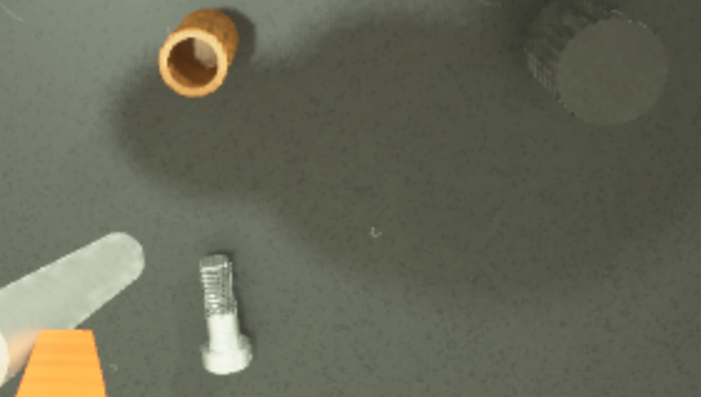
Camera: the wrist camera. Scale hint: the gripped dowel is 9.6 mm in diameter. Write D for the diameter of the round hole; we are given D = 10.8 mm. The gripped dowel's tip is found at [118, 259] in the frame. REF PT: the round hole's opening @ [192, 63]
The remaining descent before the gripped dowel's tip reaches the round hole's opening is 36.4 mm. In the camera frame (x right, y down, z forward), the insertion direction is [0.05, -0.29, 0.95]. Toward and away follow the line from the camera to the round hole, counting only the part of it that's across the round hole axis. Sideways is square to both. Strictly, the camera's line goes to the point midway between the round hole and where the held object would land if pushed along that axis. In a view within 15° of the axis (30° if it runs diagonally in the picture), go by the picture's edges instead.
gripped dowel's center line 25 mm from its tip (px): [82, 281]
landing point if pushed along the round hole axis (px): [151, 192]

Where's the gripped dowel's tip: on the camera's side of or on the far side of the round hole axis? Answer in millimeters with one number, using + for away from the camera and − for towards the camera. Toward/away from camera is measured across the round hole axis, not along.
30

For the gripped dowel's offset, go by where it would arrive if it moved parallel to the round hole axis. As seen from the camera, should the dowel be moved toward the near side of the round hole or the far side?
near

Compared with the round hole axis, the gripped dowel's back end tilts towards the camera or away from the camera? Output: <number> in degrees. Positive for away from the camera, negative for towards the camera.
-13

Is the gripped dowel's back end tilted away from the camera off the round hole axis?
no
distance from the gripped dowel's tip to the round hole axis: 30 mm
